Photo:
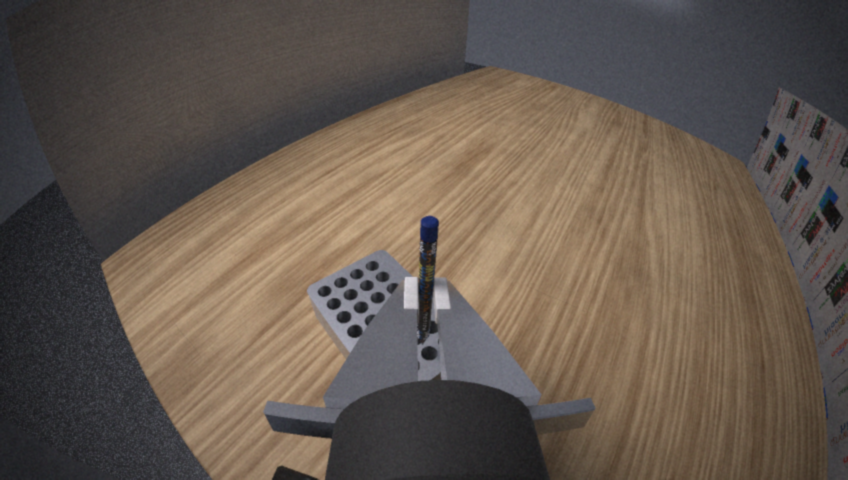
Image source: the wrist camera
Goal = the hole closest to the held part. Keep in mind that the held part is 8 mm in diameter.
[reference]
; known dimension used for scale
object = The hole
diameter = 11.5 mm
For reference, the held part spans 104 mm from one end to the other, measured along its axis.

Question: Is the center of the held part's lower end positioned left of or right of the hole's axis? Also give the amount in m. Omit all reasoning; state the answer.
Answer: left, 0.005 m
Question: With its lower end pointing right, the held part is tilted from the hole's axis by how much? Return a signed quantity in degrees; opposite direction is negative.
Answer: 0
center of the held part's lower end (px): x=422, y=344
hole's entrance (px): x=429, y=353
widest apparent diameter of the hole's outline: 17 px
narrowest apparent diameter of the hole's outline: 14 px
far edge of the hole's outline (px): x=429, y=346
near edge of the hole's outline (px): x=428, y=360
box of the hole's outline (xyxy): [420, 346, 437, 360]
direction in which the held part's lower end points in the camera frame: [-0.03, 0.74, 0.67]
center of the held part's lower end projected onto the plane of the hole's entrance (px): x=422, y=351
